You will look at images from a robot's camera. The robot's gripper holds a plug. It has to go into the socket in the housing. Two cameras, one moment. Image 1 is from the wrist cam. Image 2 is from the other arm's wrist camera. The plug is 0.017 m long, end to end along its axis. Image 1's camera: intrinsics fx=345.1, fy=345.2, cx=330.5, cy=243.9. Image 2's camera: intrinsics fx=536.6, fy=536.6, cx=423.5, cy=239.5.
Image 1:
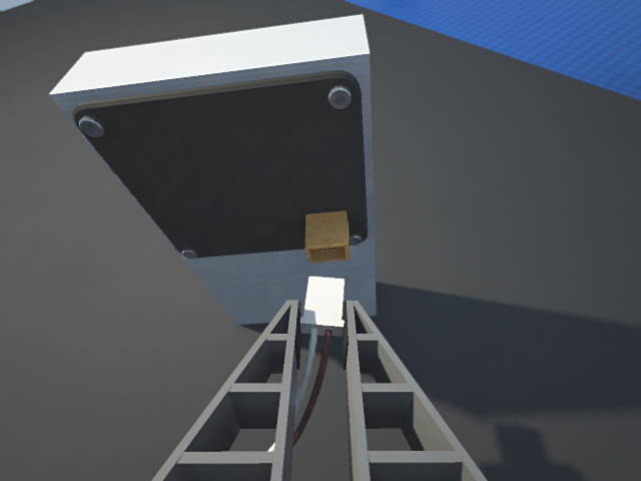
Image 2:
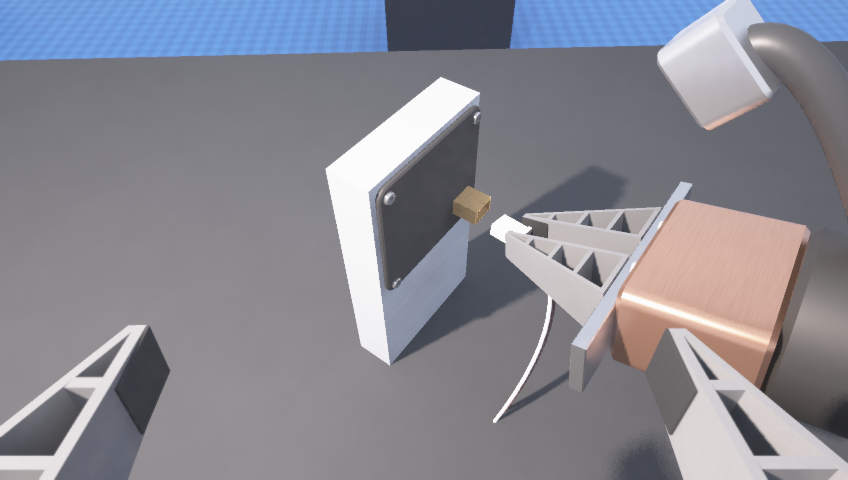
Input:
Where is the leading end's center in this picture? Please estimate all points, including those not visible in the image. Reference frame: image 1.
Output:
(326, 282)
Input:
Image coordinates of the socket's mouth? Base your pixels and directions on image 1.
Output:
(328, 253)
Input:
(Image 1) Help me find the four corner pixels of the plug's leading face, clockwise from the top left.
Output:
(309, 275), (344, 278), (343, 289), (309, 286)
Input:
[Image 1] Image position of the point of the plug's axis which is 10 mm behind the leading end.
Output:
(323, 309)
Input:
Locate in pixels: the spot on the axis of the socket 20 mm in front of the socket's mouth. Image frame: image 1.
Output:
(328, 307)
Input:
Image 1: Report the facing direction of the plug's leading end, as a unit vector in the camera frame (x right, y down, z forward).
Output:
[0.08, -0.79, 0.61]
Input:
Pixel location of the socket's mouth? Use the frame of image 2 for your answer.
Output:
(483, 211)
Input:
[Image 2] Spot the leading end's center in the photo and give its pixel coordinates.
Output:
(497, 223)
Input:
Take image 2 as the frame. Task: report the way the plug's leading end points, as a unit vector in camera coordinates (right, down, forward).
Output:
[-0.74, -0.48, 0.46]
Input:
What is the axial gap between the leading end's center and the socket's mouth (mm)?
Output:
9.3
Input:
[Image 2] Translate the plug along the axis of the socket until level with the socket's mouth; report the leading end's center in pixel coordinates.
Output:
(482, 216)
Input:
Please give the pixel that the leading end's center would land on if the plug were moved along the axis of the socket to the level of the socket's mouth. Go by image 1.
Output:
(326, 259)
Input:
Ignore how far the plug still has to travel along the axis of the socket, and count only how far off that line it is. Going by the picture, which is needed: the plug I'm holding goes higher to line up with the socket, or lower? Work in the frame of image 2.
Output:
higher
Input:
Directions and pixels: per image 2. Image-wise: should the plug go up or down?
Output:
Up
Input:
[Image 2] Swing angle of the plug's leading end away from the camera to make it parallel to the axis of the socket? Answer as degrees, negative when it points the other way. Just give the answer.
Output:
-5
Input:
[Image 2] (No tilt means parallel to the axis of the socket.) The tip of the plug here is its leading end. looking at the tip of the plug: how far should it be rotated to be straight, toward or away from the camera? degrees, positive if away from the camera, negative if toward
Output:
-5°
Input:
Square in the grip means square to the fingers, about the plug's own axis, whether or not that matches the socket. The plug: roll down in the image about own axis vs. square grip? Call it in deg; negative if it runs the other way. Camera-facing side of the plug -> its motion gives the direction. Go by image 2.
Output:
0
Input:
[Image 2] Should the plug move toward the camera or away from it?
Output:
toward
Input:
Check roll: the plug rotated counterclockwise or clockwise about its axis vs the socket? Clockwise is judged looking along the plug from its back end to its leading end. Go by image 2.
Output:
clockwise
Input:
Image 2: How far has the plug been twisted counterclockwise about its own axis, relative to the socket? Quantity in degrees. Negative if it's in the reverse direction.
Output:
-8
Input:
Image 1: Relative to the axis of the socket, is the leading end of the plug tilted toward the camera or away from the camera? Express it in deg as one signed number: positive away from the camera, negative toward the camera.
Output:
+1
